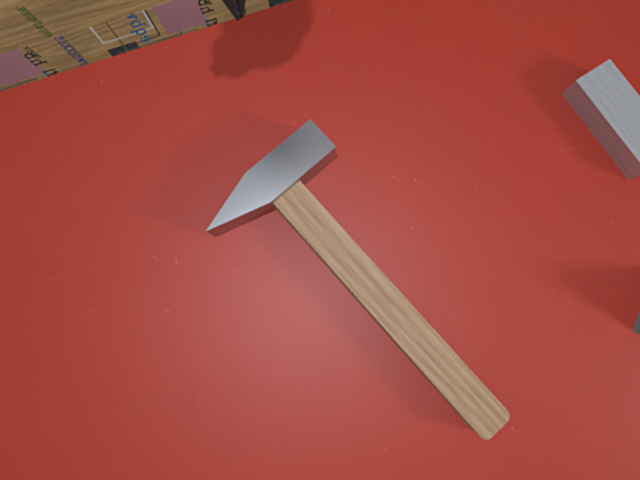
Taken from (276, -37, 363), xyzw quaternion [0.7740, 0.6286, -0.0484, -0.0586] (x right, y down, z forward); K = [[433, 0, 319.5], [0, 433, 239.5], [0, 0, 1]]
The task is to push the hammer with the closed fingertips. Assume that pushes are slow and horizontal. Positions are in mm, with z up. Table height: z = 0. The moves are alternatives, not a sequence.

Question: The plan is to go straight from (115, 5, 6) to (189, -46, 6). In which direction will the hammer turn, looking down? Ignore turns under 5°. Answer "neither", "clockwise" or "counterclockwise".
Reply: neither

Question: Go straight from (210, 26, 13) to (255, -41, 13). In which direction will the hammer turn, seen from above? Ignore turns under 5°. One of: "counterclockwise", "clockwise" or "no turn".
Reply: clockwise

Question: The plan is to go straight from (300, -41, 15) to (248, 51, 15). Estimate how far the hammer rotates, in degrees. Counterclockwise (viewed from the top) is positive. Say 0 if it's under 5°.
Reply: 32

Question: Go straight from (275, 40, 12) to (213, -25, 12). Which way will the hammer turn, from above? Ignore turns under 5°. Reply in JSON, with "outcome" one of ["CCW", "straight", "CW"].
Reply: {"outcome": "CW"}

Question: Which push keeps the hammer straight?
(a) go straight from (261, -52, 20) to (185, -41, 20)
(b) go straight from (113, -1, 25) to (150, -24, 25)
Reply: (b)

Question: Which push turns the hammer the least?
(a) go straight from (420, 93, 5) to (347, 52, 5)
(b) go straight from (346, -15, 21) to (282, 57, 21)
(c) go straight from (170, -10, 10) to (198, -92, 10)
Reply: (a)
